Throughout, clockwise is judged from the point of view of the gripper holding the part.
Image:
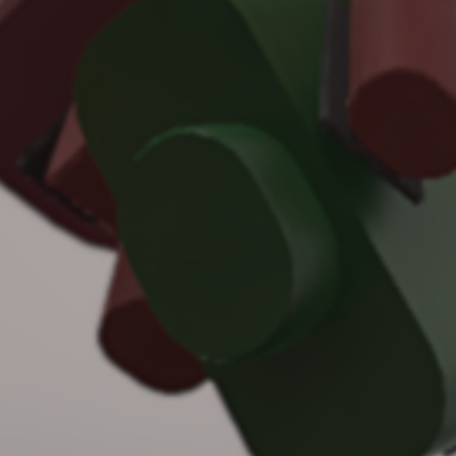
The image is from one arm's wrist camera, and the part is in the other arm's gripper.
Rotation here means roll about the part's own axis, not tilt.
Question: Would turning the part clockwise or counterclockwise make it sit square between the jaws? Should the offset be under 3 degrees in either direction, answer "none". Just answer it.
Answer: clockwise
